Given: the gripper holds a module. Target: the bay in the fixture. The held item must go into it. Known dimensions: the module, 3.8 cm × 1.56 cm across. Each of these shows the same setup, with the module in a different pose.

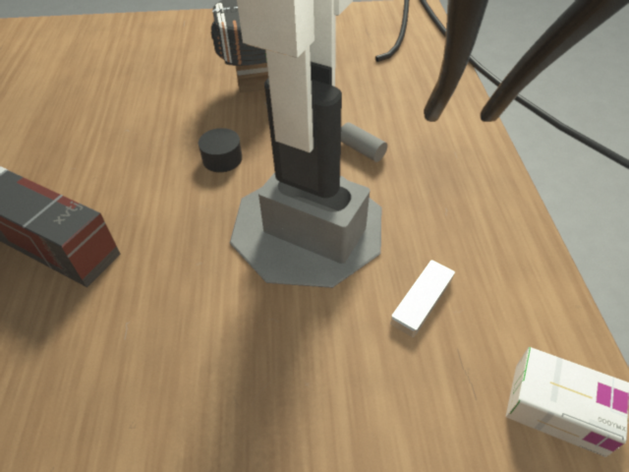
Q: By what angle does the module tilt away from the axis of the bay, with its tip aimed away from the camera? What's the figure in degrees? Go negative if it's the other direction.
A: 1
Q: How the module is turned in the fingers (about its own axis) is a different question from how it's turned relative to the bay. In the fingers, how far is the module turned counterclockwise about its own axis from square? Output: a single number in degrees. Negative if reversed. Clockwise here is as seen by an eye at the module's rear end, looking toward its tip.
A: 0
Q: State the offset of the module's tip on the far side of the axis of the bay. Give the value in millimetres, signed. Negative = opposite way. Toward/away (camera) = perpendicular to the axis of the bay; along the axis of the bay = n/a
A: 2.3
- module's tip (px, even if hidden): (307, 182)
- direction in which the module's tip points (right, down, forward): [0.02, 0.63, 0.78]

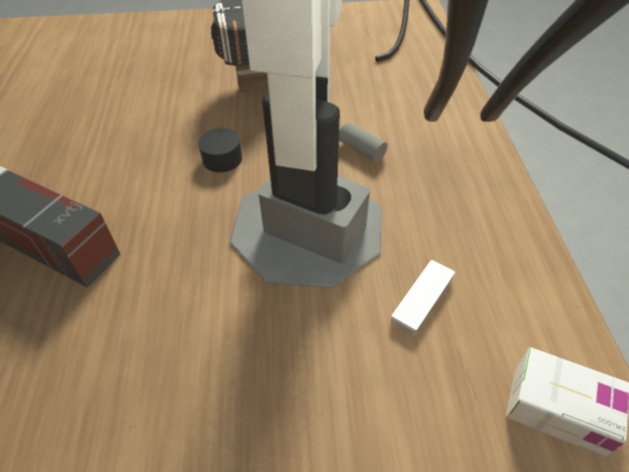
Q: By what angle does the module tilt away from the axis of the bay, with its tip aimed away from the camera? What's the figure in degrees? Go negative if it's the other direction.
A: 0
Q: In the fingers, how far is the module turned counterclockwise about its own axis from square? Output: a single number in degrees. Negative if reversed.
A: -15
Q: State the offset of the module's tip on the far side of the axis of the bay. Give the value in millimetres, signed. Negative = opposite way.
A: -5.8
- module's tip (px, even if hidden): (304, 198)
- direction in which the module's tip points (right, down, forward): [0.01, 0.65, 0.76]

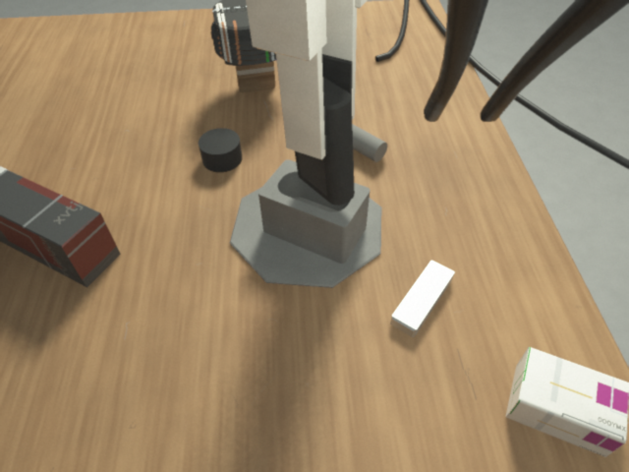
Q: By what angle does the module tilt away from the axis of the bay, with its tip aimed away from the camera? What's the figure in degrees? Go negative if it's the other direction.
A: 0
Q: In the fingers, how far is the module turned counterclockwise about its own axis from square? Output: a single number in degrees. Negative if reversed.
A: -23
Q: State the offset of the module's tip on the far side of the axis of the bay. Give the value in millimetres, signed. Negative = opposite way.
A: -3.3
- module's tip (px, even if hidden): (325, 185)
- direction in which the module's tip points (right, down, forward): [0.08, 0.64, 0.76]

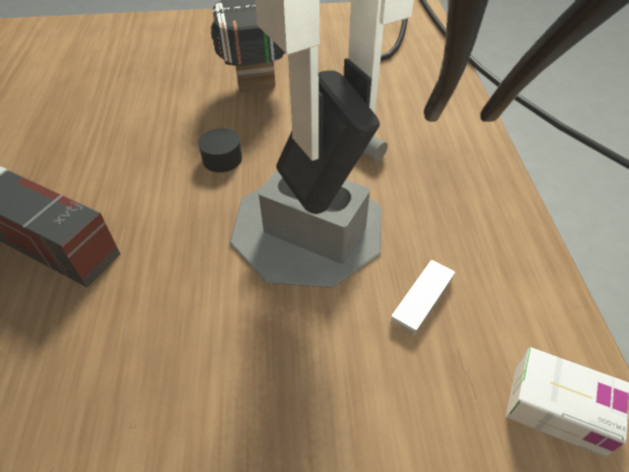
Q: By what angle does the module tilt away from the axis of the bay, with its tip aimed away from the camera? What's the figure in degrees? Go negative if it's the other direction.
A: 4
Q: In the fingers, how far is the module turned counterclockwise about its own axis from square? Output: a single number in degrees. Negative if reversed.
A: 4
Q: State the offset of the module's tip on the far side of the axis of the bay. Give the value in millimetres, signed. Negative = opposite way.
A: -9.7
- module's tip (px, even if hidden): (301, 187)
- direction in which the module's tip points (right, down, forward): [-0.36, 0.56, 0.75]

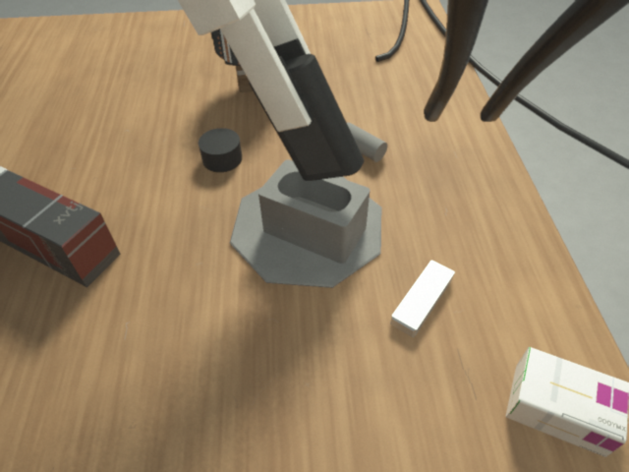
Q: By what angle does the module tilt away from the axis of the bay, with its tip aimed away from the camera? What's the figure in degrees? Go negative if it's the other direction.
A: -13
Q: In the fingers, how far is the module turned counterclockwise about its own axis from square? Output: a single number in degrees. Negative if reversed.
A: 0
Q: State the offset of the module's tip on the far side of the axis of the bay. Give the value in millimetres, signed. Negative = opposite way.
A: 1.7
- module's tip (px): (333, 171)
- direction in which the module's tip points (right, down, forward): [0.43, 0.73, 0.53]

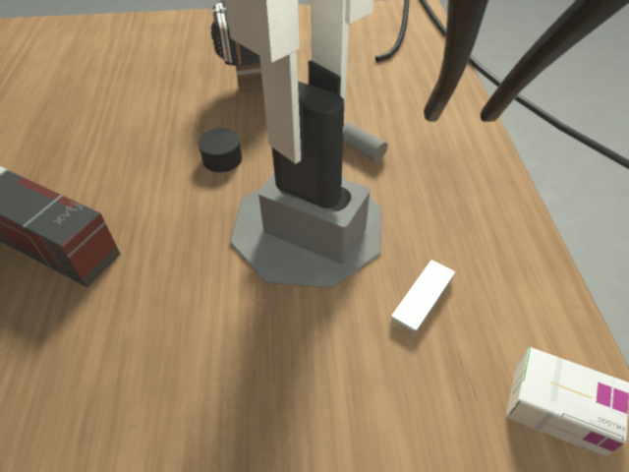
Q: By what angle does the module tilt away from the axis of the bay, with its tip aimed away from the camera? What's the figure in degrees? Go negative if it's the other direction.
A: 1
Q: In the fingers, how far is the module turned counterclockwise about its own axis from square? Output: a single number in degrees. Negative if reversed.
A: 16
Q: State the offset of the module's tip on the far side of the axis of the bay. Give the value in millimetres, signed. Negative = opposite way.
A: -7.0
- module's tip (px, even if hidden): (308, 191)
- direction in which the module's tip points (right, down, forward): [0.02, 0.64, 0.77]
